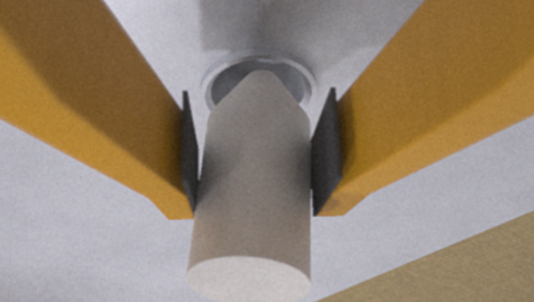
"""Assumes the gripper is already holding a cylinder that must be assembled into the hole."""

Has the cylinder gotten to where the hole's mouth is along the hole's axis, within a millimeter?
yes
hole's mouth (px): (258, 97)

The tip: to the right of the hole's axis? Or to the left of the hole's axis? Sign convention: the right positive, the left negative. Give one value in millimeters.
1.5

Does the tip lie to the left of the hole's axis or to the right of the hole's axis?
right

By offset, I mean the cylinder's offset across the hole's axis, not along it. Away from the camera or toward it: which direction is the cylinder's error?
Toward the camera.

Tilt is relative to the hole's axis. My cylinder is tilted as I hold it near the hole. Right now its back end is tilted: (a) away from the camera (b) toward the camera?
b

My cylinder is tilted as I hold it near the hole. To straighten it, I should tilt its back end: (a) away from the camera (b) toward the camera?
a
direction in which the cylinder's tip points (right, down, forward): [0.08, -0.83, 0.55]
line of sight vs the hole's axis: 50°

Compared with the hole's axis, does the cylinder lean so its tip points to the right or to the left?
right
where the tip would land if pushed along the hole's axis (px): (261, 80)
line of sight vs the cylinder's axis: 46°
